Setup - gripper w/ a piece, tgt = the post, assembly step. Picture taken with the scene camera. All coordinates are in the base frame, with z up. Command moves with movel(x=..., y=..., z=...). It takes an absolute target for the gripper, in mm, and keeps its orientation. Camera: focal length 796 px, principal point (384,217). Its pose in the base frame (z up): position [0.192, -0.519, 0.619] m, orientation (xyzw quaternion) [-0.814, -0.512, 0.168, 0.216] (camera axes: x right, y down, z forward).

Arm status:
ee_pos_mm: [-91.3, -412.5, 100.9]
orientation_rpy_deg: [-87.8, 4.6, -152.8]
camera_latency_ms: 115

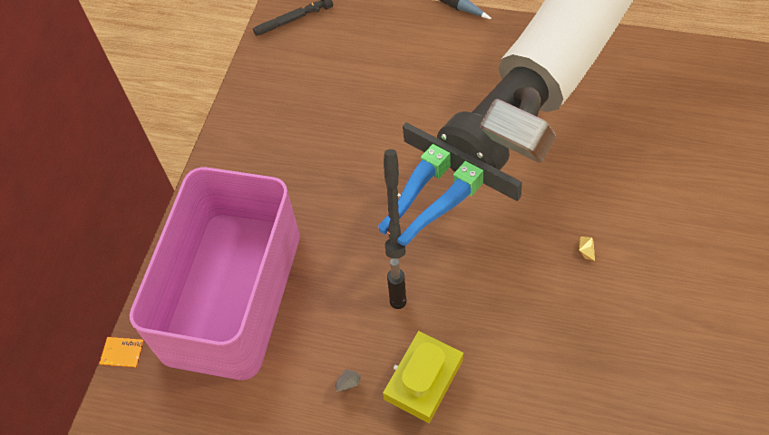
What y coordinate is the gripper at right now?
-412.5 mm
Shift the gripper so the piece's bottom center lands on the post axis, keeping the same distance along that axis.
movel(x=-91.1, y=-414.0, z=100.9)
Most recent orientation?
[-87.8, 4.6, -152.8]
